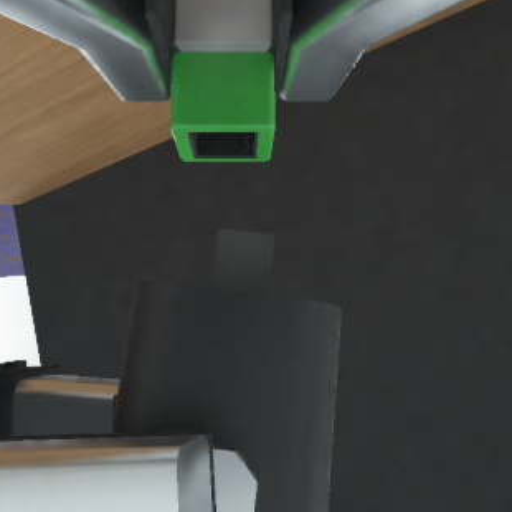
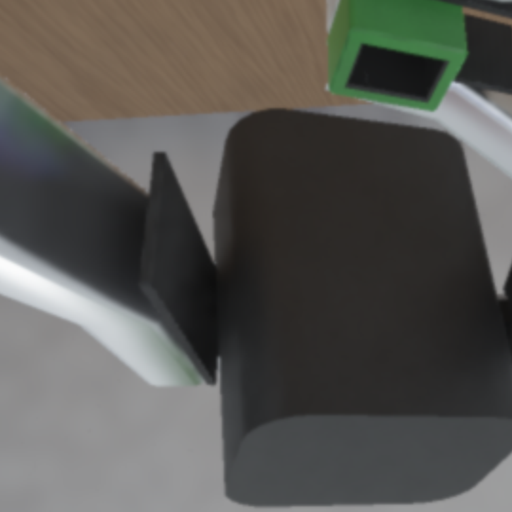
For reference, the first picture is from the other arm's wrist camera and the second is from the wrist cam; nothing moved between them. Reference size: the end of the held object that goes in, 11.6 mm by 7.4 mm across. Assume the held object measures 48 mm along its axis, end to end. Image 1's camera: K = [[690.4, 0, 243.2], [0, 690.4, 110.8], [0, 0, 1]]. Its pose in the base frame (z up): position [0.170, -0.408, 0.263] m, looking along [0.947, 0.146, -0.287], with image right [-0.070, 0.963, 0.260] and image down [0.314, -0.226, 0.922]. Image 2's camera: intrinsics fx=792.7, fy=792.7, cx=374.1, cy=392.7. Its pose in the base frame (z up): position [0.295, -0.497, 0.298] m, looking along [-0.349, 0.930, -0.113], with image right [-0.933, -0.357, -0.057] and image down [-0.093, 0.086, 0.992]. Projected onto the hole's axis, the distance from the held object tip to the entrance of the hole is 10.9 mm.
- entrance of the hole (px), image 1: (224, 146)
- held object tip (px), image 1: (246, 239)
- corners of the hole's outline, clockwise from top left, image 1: (190, 133), (254, 133), (253, 157), (197, 157)
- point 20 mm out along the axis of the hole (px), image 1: (222, 304)
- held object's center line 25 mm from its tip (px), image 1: (222, 436)
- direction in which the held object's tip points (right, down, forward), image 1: [0.12, -0.92, 0.36]
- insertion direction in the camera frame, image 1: [0.00, -0.95, 0.32]
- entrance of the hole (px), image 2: (396, 74)
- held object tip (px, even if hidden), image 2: (329, 140)
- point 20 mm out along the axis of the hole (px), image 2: (403, 194)
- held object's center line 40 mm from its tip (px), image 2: (364, 402)
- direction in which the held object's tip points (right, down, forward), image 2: [-0.12, -0.89, 0.44]
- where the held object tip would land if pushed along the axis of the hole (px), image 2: (327, 77)
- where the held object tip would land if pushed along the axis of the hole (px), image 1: (246, 163)

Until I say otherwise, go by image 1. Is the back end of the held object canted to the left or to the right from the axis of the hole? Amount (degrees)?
left, 7°

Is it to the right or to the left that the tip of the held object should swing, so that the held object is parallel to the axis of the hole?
left

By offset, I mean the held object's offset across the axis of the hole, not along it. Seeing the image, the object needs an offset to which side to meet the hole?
The left

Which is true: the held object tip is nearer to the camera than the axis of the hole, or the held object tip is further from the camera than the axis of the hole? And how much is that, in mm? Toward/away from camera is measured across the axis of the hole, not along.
further, 9.2 mm

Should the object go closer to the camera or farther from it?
Closer

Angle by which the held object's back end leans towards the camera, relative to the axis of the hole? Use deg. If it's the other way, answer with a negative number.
3

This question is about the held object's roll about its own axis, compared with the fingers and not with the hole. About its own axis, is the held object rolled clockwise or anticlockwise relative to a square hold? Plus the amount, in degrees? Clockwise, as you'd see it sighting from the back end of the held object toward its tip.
clockwise, 17°
